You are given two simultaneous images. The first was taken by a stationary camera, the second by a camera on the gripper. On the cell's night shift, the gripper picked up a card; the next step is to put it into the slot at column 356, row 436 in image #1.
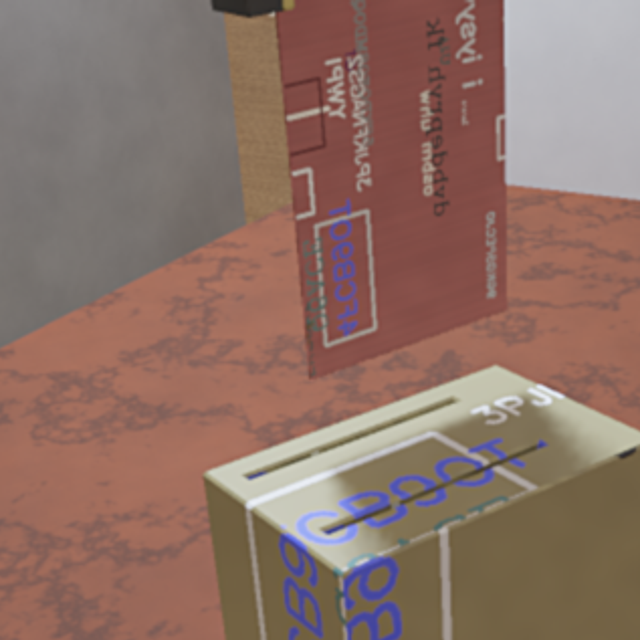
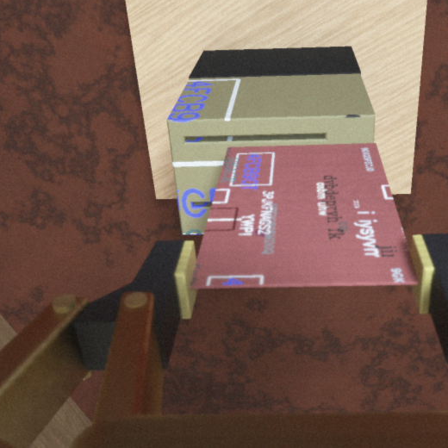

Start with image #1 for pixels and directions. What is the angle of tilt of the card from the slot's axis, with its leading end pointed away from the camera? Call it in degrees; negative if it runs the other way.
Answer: 0
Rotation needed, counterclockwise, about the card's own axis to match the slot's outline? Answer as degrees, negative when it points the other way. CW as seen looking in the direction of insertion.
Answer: 0
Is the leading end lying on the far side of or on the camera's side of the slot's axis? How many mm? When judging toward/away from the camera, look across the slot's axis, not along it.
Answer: far side, 12.7 mm
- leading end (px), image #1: [412, 343]
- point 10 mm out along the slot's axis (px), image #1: [353, 394]
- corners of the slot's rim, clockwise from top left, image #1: [246, 474], [451, 397], [457, 400], [251, 478]
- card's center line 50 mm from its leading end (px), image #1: [400, 111]
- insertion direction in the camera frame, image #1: [0.07, 0.85, 0.52]
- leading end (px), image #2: [301, 146]
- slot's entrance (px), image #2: [254, 138]
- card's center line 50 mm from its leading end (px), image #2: [302, 212]
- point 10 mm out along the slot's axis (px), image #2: [253, 148]
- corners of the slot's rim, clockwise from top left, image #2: [185, 137], [324, 134], [324, 139], [185, 142]
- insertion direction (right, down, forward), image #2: [0.02, -0.49, 0.87]
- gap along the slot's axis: 15.3 mm
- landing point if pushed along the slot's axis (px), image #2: [300, 130]
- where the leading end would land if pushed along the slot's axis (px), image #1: [414, 407]
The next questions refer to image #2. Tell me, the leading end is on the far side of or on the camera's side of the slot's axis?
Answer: camera's side
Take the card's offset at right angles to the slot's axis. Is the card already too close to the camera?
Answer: Yes
